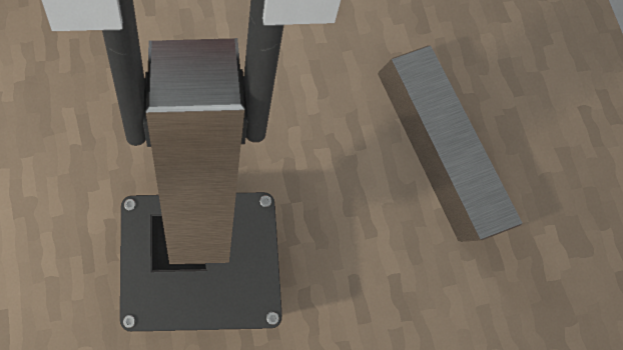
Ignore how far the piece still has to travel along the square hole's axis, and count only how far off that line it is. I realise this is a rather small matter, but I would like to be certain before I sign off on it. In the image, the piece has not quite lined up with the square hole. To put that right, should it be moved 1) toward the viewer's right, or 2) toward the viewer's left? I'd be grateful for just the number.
2
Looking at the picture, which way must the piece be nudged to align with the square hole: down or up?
Down
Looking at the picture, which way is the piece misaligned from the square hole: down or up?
Up
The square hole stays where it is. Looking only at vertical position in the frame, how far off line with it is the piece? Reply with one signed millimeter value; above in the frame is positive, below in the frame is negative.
+1.5 mm
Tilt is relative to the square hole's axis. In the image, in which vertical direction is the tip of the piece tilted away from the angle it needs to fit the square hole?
Down
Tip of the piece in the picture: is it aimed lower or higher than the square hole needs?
lower
